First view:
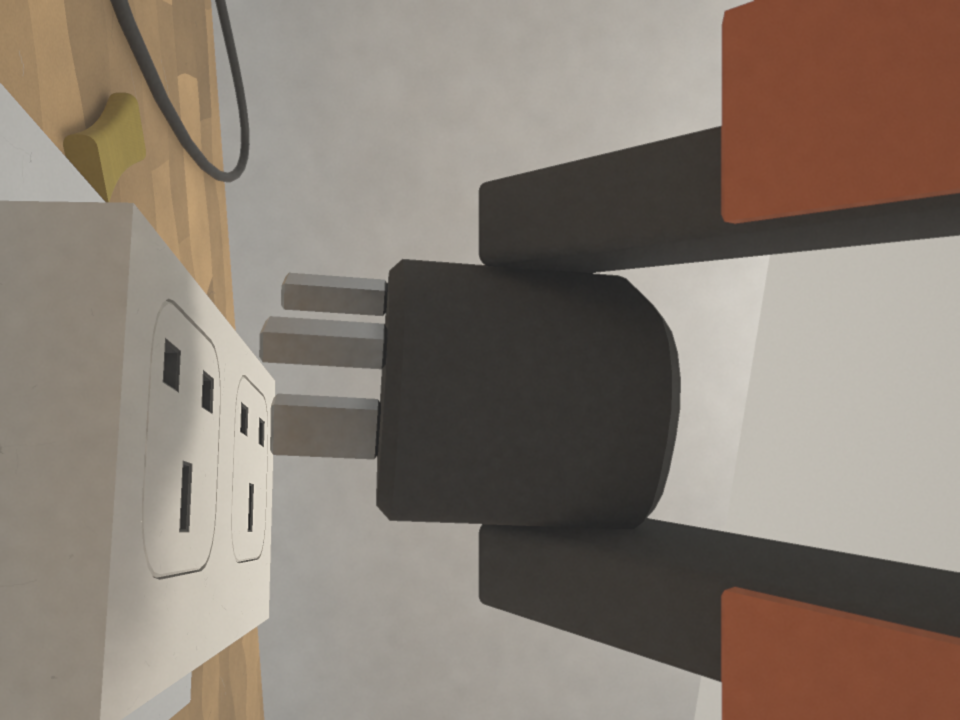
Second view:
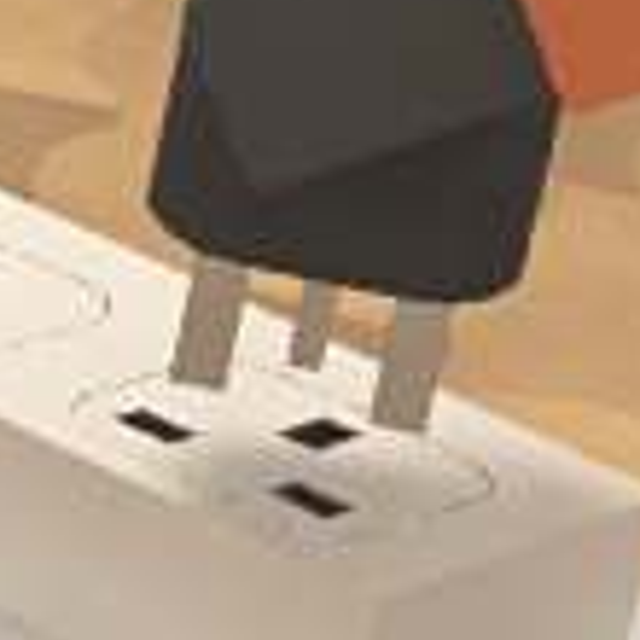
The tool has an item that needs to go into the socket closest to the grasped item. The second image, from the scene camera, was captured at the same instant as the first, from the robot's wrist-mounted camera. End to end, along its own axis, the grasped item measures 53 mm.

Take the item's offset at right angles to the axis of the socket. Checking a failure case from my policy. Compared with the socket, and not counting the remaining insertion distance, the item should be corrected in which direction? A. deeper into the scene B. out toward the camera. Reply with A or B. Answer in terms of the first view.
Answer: A
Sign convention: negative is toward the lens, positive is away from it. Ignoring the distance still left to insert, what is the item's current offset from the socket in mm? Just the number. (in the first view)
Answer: -4.6
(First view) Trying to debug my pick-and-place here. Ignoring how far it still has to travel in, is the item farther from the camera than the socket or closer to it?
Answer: Closer
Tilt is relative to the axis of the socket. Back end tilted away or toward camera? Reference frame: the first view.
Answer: away
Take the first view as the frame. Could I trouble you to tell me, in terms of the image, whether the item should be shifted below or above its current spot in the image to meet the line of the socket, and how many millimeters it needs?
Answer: Below, 9.7 mm
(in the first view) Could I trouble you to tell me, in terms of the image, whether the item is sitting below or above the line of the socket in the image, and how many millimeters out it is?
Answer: Above, 9.7 mm
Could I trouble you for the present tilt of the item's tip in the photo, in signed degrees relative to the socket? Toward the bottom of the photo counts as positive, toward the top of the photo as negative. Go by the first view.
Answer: -3.5°
